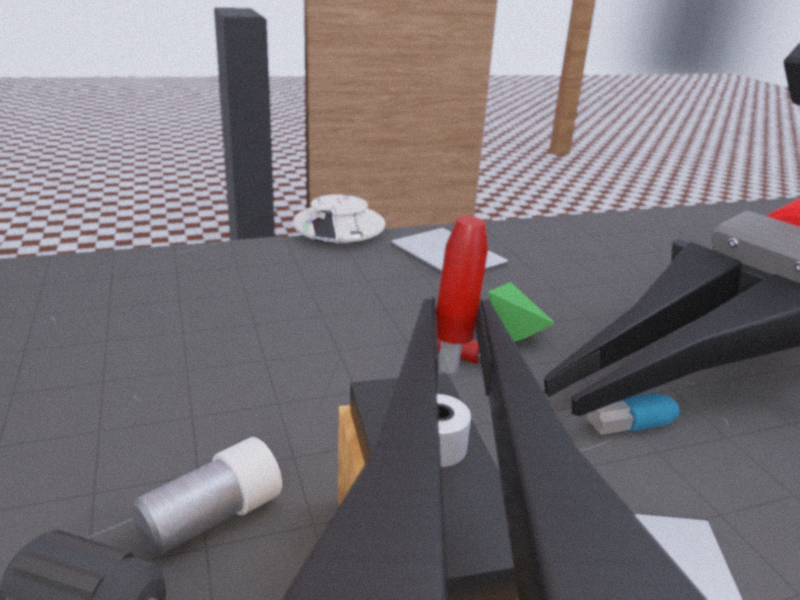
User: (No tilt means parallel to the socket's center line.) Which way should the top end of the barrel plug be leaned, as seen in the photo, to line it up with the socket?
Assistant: Left
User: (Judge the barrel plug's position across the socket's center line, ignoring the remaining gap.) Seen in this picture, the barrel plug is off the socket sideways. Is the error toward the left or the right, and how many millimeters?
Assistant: Toward the right, 1.1 mm
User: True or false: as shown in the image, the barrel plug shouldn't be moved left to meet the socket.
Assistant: False
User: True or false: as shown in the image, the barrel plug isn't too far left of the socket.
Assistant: True
